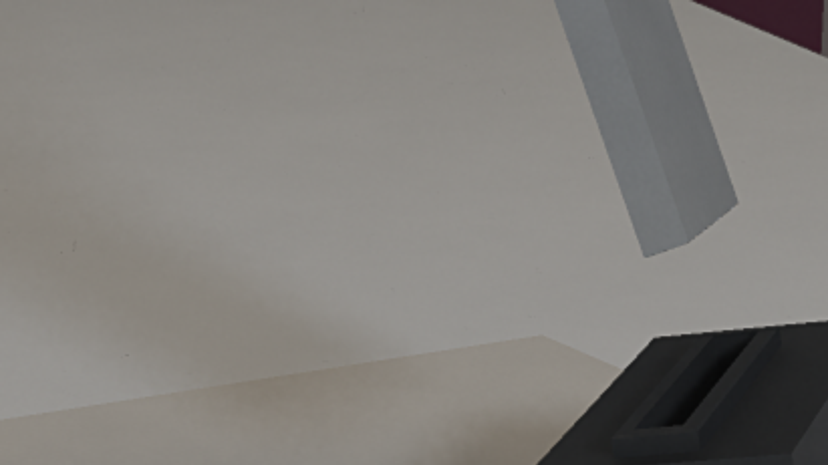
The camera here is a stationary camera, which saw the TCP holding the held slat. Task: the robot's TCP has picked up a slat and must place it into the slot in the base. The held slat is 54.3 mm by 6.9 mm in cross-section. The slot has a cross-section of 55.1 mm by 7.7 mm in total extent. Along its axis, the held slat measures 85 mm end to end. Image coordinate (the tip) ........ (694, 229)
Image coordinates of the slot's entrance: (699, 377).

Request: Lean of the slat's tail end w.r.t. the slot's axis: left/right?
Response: Left
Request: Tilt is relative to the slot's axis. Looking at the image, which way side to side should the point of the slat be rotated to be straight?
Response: Left
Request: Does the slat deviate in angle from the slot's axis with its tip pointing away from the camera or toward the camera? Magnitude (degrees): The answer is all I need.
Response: Toward, 7.5°
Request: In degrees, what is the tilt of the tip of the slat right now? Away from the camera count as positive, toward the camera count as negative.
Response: -7.5°
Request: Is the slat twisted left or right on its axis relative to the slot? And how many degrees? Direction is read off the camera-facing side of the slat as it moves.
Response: Right, 5.8°
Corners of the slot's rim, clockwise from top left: (713, 335), (758, 330), (683, 425), (633, 429)
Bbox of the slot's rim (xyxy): [633, 330, 758, 429]
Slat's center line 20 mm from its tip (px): (651, 105)
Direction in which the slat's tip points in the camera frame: [0.34, 0.93, 0.14]
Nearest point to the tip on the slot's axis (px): (677, 231)
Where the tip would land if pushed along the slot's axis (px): (716, 376)
